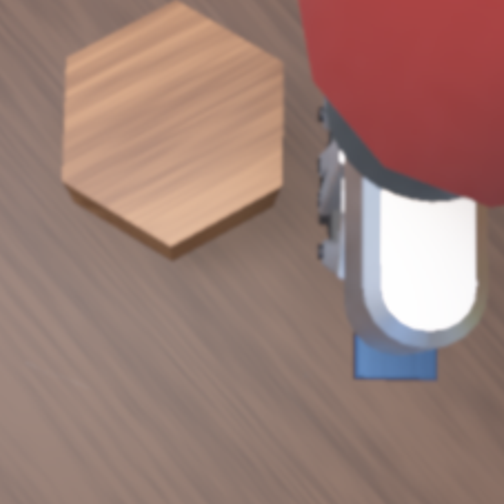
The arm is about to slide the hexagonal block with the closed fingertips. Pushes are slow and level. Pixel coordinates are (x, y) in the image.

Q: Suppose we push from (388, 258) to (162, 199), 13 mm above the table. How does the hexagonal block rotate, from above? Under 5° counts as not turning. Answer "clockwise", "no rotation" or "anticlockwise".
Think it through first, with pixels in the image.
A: In the image, it goes mostly left.
The center of mass is at (174, 135).
The push's line passes below the center of mass.
Pushing left, below the center of mass, turns it clockwise.
Answer: clockwise
